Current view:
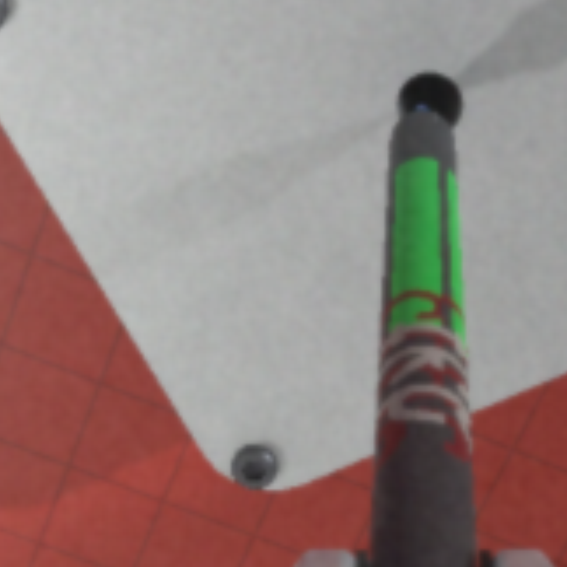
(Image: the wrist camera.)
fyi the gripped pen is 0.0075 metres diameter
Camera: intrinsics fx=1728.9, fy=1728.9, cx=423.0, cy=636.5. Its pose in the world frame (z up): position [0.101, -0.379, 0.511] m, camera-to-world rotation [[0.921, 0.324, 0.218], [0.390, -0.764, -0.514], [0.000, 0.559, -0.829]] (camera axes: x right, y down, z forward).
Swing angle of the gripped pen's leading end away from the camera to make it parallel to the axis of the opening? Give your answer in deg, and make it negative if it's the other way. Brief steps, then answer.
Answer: Leading end at (422, 109)
50 mm back along its center line: (422, 263)
If it were straight, that would be at (421, 268)
The difference has a component of 5.9 px towards the camera
At about 9.95 px/mm, that's 5.9 / 9.95 = 0.6 mm
Its rear end leans asin(0.6 / 50) = 1° that way, so its leading end points away from the camera
Answer: -1

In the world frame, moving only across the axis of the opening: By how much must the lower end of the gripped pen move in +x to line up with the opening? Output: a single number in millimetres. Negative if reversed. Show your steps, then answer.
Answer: Move right ≈ 0.9 mm, along [0.92, 0.39, 0.00]
Move away from the camera ≈ 0.3 mm, along [0.39, -0.92, 0.00]
x: 0.9 × 0.92 + 0.3 × 0.39 = 0.9 mm
Answer: +0.9

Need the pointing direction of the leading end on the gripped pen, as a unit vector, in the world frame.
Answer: [0.00, -0.01, -1.00]

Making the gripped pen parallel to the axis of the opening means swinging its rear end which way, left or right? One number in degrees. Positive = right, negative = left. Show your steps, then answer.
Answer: Leading end at (422, 109)
50 mm back along its center line: (422, 263)
If it were straight, that would be at (421, 268)
The difference has a component of 0.9 px right
At about 10.48 px/mm, that's 0.9 / 10.48 = 0.1 mm
Its rear end leans asin(0.1 / 50) = 0° that way
Answer: 0

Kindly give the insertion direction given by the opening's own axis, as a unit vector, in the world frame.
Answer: [0.00, 0.00, -1.00]

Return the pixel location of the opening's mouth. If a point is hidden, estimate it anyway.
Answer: (429, 105)

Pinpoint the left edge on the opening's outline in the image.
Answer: (396, 105)

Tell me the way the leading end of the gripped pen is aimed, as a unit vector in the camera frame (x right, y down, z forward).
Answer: [0.00, -0.55, 0.84]

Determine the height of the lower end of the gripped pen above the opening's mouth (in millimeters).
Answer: 2.5

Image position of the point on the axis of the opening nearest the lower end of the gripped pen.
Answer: (429, 111)

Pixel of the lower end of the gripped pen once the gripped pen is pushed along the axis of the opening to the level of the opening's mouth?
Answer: (422, 102)

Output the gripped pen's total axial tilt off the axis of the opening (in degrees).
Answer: 1
